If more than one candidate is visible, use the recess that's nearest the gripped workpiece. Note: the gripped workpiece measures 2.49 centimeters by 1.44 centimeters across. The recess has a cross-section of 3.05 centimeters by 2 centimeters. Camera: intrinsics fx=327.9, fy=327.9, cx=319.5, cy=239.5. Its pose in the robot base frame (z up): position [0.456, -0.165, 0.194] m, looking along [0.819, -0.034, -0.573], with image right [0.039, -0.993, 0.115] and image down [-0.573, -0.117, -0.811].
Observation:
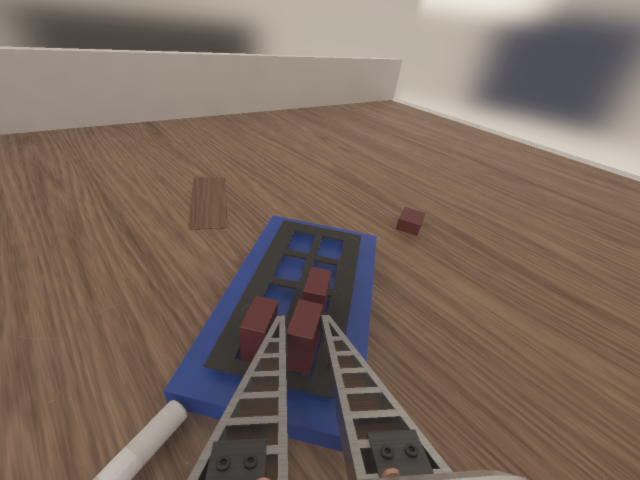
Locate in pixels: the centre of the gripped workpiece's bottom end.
(302, 354)
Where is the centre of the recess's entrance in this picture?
(301, 351)
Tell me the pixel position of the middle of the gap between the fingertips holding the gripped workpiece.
(303, 321)
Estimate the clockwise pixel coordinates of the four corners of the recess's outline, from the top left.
(292, 328), (322, 335), (312, 377), (278, 369)
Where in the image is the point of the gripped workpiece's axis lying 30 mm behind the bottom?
(305, 320)
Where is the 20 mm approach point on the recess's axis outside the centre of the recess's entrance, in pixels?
(304, 329)
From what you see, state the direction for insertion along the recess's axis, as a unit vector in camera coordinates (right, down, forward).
[-0.12, 0.81, 0.57]
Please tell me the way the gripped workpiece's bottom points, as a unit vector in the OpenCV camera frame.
[-0.08, 0.81, 0.59]
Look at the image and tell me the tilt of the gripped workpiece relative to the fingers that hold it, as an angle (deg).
74 degrees
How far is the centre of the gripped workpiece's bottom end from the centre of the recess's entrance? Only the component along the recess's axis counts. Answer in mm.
2 mm
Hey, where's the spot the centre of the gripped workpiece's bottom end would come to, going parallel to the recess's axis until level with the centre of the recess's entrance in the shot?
(302, 355)
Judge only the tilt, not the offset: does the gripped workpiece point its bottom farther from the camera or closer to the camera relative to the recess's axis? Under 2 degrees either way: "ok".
ok
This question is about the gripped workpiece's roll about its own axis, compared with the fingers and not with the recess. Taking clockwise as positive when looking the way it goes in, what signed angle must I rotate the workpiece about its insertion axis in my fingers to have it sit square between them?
-18°
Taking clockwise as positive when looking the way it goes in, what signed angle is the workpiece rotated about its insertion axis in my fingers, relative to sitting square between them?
18°
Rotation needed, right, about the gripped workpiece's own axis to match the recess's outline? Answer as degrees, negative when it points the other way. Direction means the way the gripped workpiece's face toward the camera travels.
2
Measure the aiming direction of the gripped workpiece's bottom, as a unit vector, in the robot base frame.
[0.01, -0.03, -1.00]
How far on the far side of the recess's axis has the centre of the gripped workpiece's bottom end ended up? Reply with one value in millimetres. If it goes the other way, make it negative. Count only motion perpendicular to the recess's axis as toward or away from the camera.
-3
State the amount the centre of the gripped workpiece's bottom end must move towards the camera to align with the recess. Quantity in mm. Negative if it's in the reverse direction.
-3
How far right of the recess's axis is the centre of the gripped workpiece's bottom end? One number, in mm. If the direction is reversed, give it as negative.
1
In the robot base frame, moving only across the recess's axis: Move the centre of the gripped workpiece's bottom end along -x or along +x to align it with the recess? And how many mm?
+x, 3 mm
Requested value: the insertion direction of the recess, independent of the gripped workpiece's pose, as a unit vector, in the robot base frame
[0.00, 0.00, -1.00]
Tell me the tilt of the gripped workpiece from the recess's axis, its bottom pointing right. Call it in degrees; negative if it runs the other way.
2
